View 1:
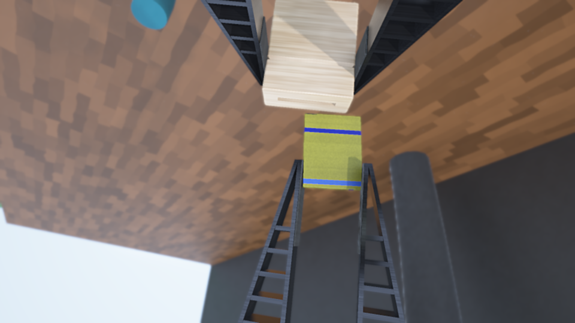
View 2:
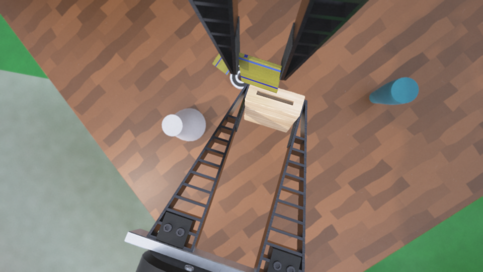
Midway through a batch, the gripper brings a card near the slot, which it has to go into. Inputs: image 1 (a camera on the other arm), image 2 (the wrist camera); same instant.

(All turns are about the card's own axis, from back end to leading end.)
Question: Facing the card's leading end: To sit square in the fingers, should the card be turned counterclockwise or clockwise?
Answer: clockwise

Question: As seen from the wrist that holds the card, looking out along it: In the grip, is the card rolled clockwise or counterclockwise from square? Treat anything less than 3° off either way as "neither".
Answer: clockwise

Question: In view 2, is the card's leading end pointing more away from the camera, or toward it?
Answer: away
